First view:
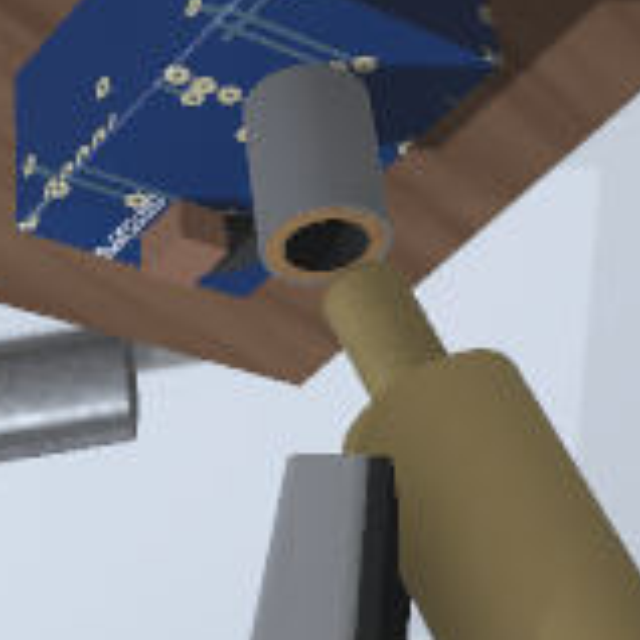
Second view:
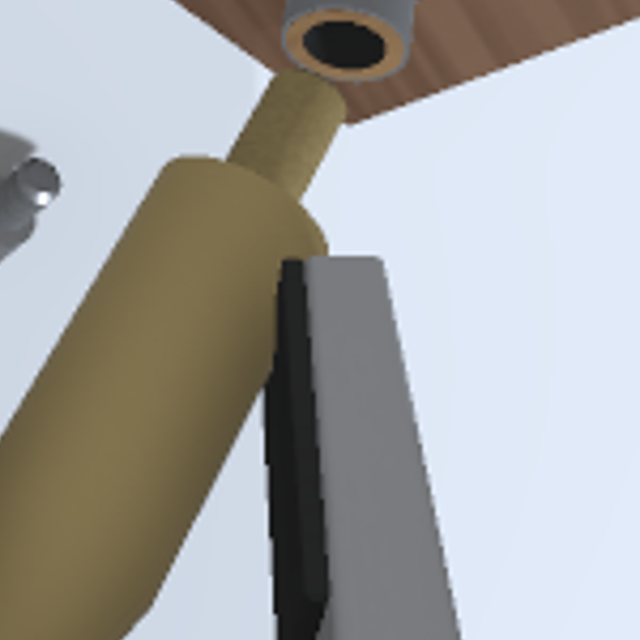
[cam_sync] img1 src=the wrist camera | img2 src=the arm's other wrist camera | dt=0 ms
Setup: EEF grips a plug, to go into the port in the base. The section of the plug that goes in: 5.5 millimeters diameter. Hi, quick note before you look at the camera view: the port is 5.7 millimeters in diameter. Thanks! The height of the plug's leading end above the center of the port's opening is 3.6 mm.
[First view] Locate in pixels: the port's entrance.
(326, 245)

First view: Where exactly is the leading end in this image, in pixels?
(357, 281)

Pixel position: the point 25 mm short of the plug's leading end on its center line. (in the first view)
(539, 611)

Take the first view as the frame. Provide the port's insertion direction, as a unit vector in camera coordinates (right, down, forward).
[-0.20, -0.71, 0.67]

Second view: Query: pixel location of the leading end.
(313, 88)

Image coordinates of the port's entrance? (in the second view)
(344, 45)

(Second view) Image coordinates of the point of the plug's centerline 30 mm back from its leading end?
(97, 479)

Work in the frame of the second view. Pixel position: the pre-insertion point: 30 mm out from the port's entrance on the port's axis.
(283, 473)

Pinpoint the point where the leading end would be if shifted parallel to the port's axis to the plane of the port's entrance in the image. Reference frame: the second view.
(320, 45)

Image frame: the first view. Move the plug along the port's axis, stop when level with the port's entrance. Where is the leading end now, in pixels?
(350, 237)

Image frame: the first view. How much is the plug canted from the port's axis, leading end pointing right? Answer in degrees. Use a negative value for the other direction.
-17

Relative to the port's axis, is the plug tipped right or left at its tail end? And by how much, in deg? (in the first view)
right, 17°

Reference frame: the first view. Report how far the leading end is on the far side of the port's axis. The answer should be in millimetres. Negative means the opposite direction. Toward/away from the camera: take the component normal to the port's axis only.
-0.5

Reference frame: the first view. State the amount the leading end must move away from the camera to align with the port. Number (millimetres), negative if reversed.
0.5

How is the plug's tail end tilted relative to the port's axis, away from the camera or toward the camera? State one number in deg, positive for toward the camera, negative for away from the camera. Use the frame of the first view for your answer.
0
